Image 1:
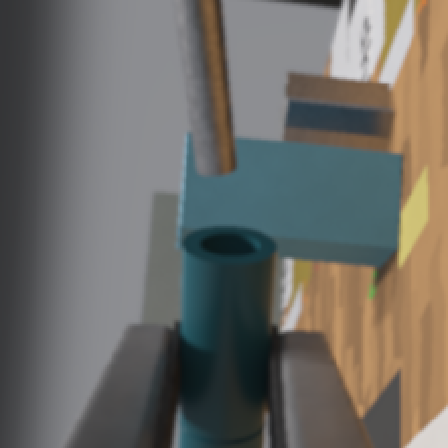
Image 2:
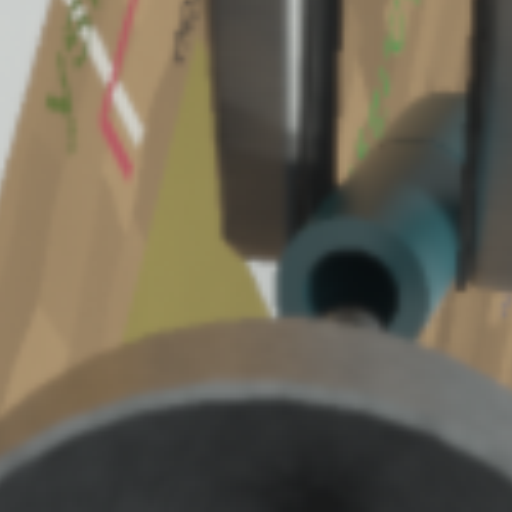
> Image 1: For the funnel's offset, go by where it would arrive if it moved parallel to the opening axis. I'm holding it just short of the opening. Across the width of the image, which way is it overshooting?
To the left.

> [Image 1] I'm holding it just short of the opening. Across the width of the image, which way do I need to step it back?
To the right.

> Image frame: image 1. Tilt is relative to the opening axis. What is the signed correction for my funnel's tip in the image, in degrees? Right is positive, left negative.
-8°
